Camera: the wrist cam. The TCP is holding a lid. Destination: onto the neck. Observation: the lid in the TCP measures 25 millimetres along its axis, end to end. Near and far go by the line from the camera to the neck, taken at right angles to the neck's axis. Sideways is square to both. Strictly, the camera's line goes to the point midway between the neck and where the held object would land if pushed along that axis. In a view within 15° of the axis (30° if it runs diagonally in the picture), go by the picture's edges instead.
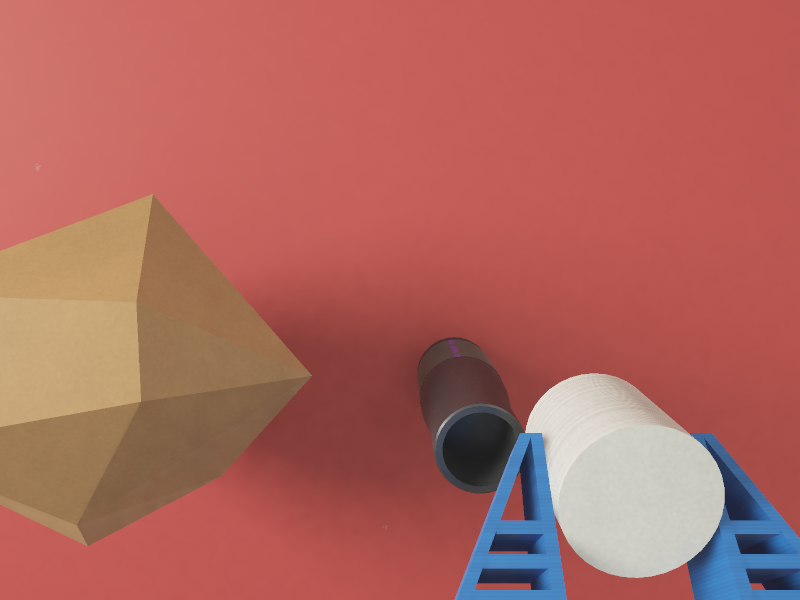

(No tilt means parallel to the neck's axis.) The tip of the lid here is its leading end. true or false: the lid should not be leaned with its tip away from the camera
false

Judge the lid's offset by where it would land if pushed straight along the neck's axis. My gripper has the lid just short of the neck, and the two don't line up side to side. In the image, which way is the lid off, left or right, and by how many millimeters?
Right, 20.0 mm

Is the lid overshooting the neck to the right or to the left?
right
